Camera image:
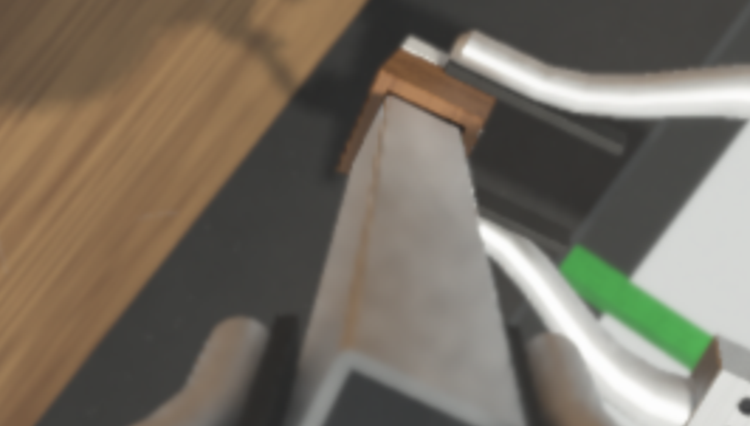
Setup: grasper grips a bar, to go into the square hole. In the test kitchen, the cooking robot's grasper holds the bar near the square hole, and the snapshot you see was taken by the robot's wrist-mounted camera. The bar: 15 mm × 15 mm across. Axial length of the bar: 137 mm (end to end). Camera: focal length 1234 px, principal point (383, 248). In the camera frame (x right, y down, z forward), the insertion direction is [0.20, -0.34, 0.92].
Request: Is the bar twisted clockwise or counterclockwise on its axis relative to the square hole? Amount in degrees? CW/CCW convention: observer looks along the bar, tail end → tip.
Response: 1.9 deg clockwise

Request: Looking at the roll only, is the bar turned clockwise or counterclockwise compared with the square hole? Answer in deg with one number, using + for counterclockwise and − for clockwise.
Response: -1.9

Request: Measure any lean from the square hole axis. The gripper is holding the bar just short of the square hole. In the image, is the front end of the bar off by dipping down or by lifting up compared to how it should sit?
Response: down

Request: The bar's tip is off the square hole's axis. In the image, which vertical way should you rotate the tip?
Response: Up

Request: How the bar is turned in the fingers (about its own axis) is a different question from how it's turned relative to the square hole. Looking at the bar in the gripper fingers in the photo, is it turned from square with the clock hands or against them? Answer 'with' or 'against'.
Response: with
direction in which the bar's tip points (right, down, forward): [0.03, -0.25, 0.97]
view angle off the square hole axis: 18.7 deg
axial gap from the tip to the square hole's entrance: 3.5 mm
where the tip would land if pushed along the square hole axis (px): (409, 144)
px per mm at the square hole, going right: 5.4

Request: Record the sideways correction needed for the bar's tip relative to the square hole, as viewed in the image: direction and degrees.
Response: Right, 9.9°

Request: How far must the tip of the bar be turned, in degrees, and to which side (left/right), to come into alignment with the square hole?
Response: 9.9 degrees, right
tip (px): (406, 149)
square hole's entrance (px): (409, 145)
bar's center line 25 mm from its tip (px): (405, 176)
